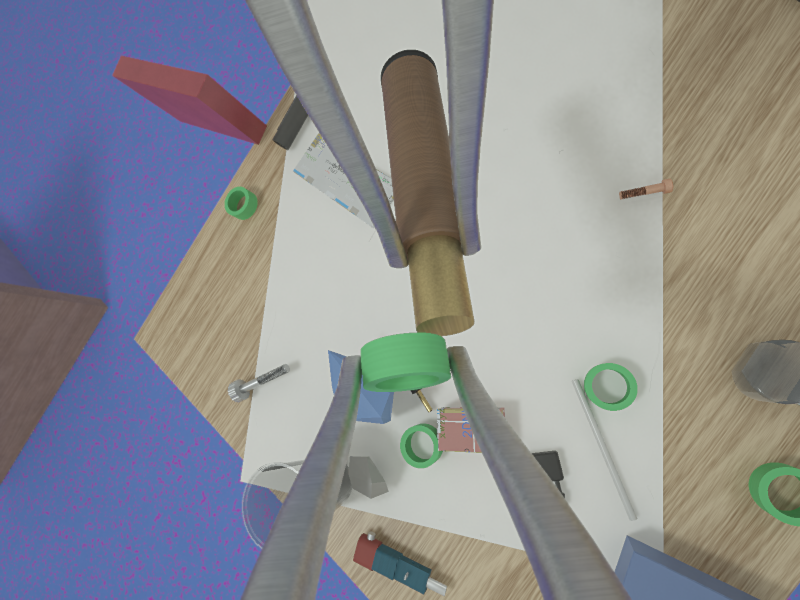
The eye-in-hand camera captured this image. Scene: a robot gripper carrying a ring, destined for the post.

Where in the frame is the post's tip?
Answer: (445, 326)
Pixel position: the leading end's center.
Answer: (402, 346)
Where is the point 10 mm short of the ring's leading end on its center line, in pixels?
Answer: (406, 374)
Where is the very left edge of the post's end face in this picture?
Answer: (416, 330)
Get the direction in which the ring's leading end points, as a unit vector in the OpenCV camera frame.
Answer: [-0.11, -0.92, 0.38]
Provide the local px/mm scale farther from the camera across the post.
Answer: 1.0
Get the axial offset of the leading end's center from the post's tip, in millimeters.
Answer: 5.6
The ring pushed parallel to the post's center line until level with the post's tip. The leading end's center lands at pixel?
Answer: (401, 331)
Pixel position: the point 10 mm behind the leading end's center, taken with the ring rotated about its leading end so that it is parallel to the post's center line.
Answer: (405, 374)
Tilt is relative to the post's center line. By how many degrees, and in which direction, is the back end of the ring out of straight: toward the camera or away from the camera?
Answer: 2°, away from the camera
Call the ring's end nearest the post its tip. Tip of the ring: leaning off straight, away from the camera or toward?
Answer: Toward
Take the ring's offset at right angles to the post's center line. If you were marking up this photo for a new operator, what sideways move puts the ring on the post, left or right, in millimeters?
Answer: Right, 15.5 mm
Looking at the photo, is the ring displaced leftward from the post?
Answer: Yes
